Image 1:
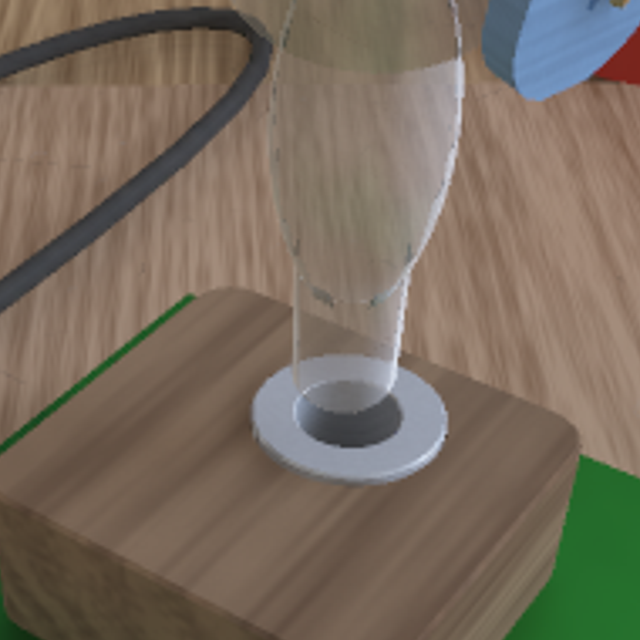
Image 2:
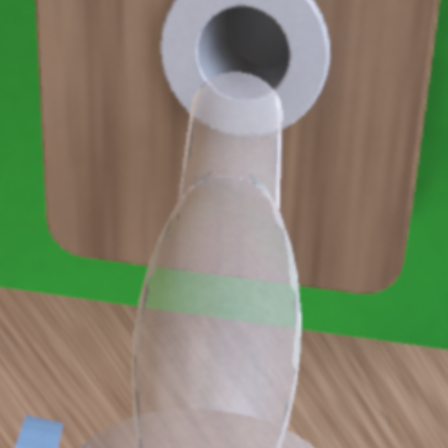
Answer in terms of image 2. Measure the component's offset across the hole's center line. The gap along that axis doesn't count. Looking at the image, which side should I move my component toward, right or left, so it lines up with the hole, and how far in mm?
Left, 1.4 mm
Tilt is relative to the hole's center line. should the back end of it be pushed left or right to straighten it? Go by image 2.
left
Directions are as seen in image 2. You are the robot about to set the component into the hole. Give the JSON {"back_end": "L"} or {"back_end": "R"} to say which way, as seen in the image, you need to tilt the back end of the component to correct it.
{"back_end": "L"}
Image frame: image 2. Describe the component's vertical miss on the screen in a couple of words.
Too far down
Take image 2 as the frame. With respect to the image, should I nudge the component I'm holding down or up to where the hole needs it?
up
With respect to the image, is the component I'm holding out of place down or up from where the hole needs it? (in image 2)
down
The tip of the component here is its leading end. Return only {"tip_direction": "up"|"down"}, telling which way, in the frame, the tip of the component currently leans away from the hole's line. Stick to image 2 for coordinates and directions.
{"tip_direction": "up"}
